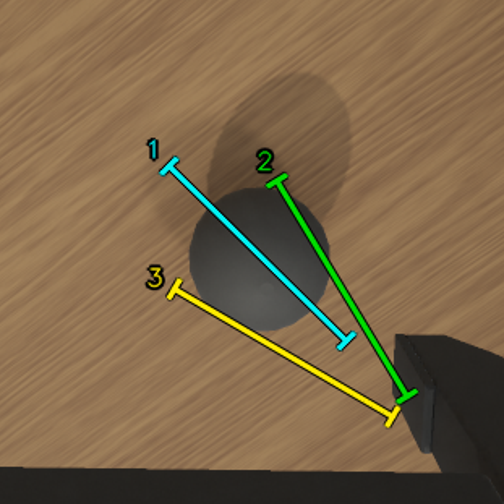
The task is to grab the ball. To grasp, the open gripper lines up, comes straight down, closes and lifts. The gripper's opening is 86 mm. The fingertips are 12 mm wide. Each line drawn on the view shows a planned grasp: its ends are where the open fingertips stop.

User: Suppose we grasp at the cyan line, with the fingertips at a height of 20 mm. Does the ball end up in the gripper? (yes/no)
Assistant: yes
